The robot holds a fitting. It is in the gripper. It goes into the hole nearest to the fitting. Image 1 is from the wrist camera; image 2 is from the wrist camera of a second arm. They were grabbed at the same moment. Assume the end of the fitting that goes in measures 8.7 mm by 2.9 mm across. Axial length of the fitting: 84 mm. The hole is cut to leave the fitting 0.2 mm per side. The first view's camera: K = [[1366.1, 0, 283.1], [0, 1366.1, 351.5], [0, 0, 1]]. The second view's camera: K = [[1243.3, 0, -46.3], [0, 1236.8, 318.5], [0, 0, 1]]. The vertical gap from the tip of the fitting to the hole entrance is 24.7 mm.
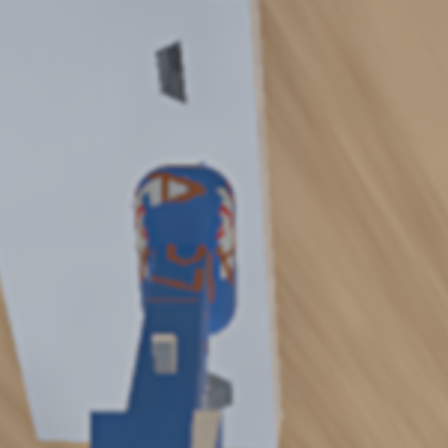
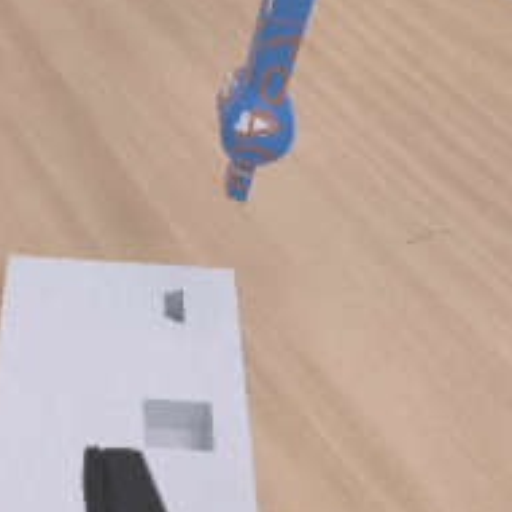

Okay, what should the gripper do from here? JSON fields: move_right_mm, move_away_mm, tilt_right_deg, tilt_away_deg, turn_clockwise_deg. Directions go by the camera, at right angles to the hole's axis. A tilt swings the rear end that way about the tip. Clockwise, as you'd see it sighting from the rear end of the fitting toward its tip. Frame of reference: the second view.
{"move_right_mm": -6.7, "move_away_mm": -0.2, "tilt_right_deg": -5, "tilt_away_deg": -7, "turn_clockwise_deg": -2}
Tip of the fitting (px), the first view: (193, 193)
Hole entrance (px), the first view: (170, 72)
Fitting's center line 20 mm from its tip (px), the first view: (182, 290)
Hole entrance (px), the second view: (173, 305)
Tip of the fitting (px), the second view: (234, 189)
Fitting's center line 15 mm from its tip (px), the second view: (258, 101)
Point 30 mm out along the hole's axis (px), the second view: (194, 156)
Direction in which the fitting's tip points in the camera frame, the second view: [-0.11, 0.82, 0.56]
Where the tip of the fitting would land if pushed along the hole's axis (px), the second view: (213, 310)
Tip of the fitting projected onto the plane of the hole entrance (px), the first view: (222, 78)

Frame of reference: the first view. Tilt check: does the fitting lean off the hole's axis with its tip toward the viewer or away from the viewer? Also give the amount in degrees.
8° away

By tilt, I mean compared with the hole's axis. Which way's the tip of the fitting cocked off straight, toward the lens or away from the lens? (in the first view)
Away
